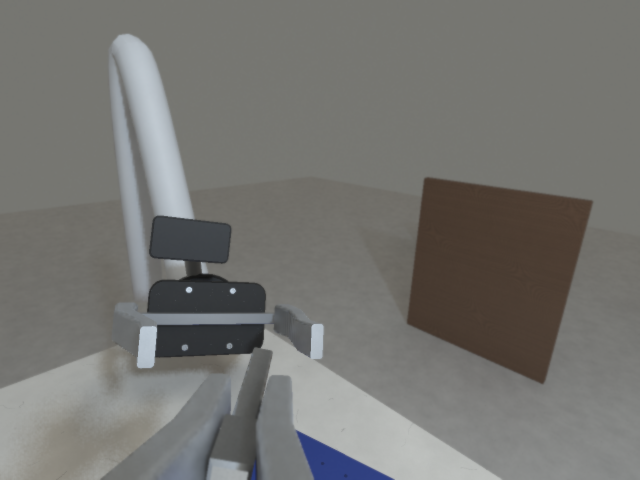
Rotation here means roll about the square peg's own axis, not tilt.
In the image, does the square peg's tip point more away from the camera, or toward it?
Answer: away
